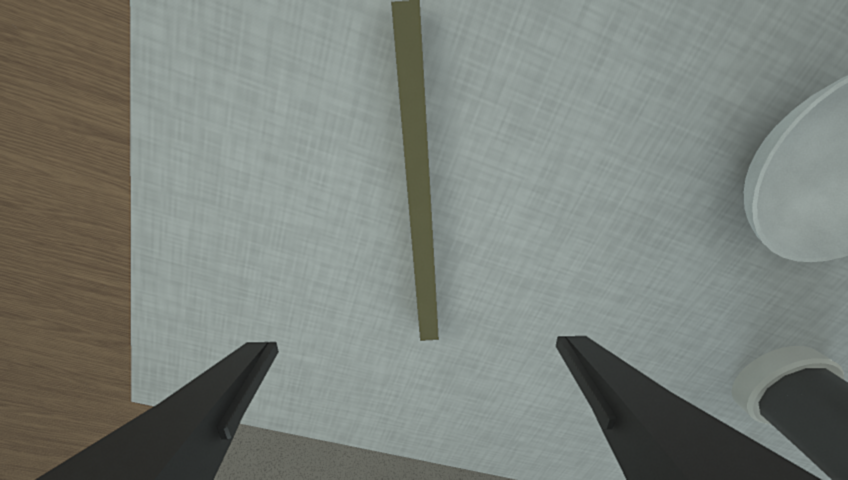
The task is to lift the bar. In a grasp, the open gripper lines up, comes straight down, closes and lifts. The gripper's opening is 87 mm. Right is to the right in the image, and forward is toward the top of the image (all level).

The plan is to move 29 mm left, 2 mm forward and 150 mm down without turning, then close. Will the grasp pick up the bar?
Yes.
